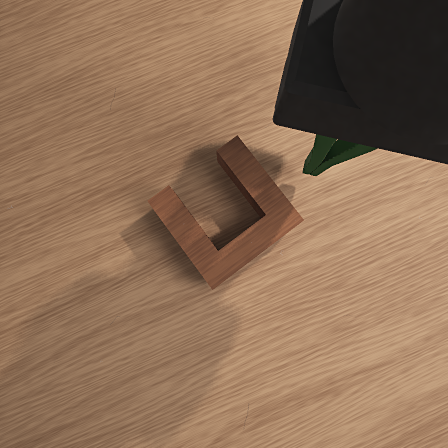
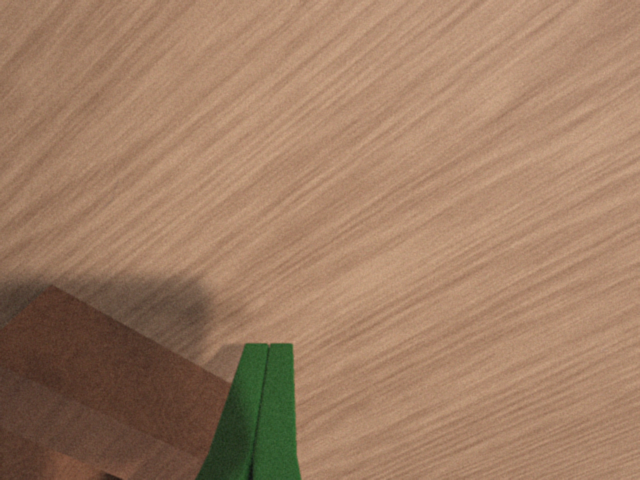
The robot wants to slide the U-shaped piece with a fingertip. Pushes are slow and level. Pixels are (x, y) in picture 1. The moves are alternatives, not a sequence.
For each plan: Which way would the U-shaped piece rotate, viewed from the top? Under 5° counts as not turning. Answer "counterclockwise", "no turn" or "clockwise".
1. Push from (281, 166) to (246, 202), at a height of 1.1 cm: no turn
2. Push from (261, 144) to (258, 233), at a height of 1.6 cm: clockwise
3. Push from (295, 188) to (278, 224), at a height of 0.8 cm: clockwise
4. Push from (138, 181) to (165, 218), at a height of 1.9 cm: counterclockwise
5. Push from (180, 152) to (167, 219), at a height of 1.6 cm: counterclockwise
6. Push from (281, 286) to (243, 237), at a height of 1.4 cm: no turn
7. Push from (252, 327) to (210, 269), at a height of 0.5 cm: clockwise
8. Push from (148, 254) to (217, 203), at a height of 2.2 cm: clockwise
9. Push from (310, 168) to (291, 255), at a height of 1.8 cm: clockwise
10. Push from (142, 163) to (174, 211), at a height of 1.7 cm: counterclockwise
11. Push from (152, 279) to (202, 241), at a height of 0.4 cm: no turn
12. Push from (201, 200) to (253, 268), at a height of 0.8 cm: counterclockwise
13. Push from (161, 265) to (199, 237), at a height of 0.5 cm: no turn
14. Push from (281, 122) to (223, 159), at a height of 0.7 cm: counterclockwise
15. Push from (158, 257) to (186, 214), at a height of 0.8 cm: clockwise
